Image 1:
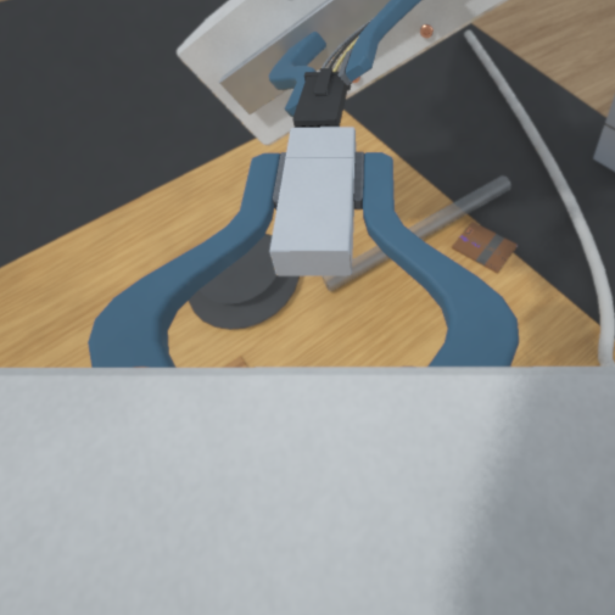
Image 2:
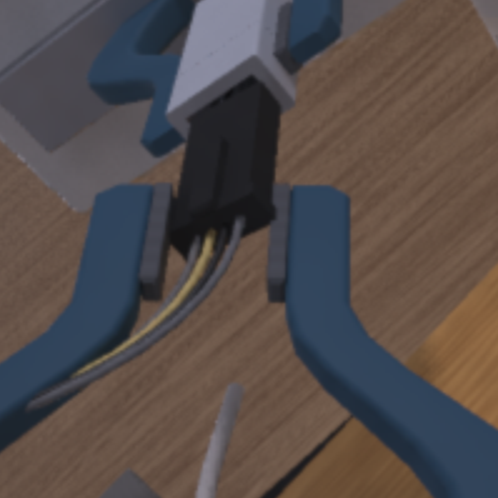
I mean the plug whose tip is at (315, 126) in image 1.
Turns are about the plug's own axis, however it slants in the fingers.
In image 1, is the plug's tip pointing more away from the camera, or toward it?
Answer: toward
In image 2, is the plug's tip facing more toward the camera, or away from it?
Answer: away
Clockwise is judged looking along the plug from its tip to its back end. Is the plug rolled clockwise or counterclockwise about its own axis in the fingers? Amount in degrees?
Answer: clockwise, 32 deg
